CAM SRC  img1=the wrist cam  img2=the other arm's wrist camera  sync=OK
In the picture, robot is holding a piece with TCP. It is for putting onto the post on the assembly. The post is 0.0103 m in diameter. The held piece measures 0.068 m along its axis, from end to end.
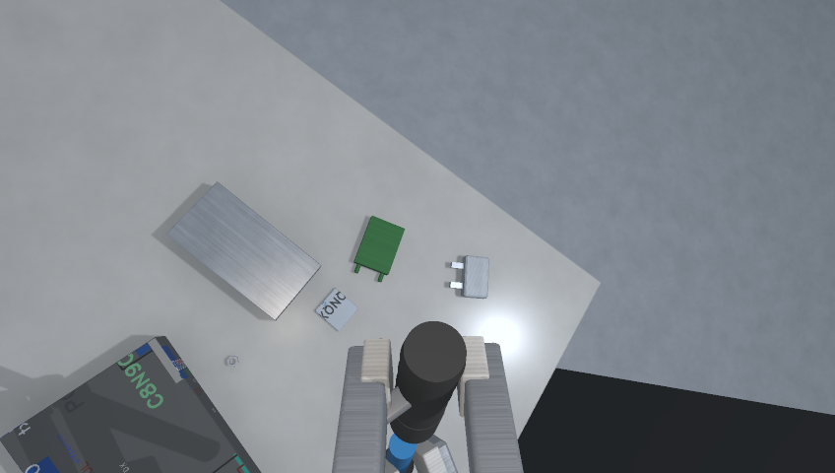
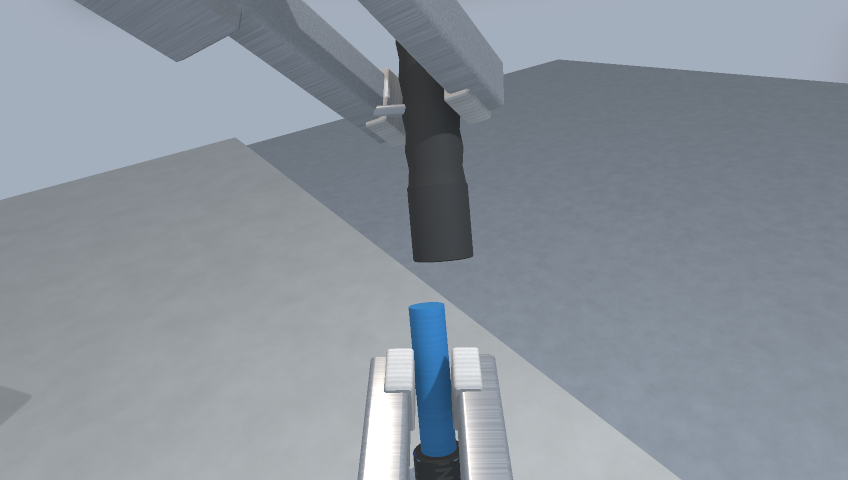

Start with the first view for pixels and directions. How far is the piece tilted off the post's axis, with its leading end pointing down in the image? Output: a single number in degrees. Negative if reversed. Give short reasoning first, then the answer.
Leading end at [413, 417]
50 mm back along its center line: [427, 373]
If it were straight, that would be at [427, 373]
The difference has a component of 0.0 px down in the image
At about 3.61 px/mm, that's 0.0 / 3.61 = 0.0 mm
Its tail end leans asin(0.0 / 50) = 0° that way
Answer: 0

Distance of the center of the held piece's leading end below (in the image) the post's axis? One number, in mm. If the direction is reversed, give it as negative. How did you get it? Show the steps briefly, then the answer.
Leading end at [413, 417], post at [402, 444]
Gap along the axis ≈ 12.5 mm
Pushed straight on, it lands at [411, 426]
Its miss has a component of 18.4 px up in the image
Scale that way ≈ 2.82 px/mm
Offset = 18.4 / 2.82 = 6.5 mm
Answer: -6.5
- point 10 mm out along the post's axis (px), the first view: [404, 438]
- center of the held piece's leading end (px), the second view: [443, 258]
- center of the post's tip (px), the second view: [426, 305]
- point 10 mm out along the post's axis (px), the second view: [423, 270]
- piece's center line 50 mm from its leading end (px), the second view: [428, 84]
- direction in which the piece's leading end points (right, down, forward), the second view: [0.09, 0.99, 0.06]
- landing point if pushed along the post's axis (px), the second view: [446, 301]

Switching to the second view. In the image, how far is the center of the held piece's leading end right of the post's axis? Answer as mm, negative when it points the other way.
+6.0
